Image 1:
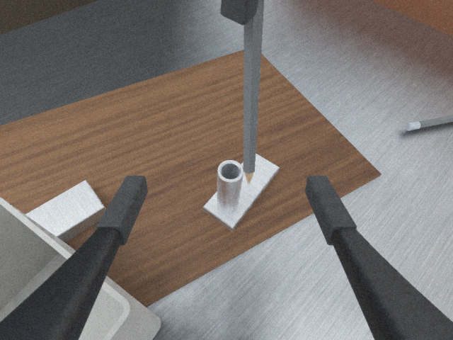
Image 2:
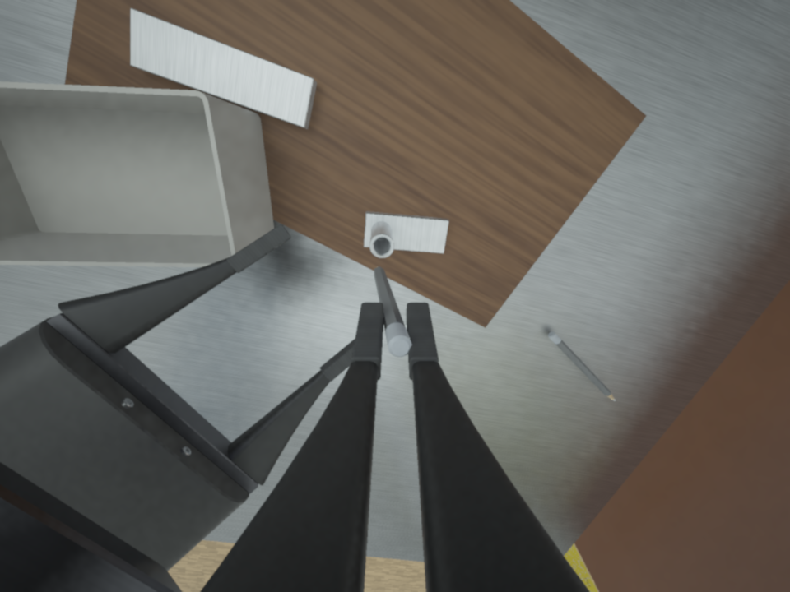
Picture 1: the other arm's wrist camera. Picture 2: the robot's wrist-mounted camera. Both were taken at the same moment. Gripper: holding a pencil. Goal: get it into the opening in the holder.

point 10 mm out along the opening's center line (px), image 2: (382, 249)
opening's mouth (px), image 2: (382, 246)
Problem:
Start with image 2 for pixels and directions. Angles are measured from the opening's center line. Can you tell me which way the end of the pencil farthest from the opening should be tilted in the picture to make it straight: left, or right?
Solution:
Left
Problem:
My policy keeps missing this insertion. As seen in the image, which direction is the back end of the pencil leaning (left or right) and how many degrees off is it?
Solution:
Right, 3 degrees
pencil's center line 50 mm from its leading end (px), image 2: (382, 284)
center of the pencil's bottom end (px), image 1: (248, 185)
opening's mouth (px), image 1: (230, 170)
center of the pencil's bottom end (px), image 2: (377, 267)
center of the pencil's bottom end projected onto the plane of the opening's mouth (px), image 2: (377, 267)
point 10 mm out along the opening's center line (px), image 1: (231, 161)
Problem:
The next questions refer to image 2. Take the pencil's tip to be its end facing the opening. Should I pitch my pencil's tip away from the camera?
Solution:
No.
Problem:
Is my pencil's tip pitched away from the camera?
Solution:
Yes.
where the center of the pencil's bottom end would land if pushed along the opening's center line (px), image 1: (248, 185)
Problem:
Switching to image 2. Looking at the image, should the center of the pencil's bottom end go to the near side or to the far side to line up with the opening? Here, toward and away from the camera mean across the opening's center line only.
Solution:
near side
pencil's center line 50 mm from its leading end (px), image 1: (250, 124)
